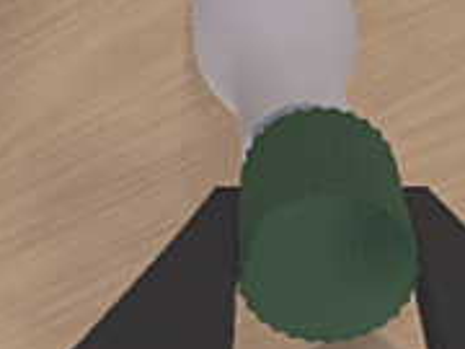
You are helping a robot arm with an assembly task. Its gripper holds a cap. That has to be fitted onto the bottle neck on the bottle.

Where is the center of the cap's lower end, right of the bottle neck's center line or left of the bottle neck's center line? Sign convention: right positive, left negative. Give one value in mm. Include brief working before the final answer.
Leading end at (318, 177), bottle neck at (302, 154)
Gap along the axis ≈ 7.7 mm
Pushed straight on, it lands at (312, 152)
Its miss has a component of 10.4 px right
Scale that way ≈ 5.91 px/mm
Offset = 10.4 / 5.91 = 1.8 mm
=> 1.8
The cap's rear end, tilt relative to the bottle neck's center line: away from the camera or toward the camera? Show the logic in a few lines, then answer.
Leading end at (318, 177)
20 mm back along its center line: (325, 248)
If it were straight, that would be at (337, 254)
The difference has a component of 8.1 px toward the camera
At about 5.41 px/mm, that's 8.1 / 5.41 = 1.5 mm
Its rear end leans asin(1.5 / 20) = 4° that way, so its leading end points away from the camera
=> toward
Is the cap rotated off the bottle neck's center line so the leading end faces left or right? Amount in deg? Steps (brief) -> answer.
Leading end at (318, 177)
20 mm back along its center line: (325, 248)
If it were straight, that would be at (337, 254)
The difference has a component of 10.9 px left
At about 7.02 px/mm, that's 10.9 / 7.02 = 1.6 mm
Its rear end leans asin(1.6 / 20) = 5° that way, so its leading end points right
=> right, 5 degrees
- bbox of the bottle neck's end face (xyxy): [245, 103, 357, 200]
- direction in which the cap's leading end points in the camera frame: [0.00, -0.55, 0.84]
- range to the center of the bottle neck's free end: 14.3 cm
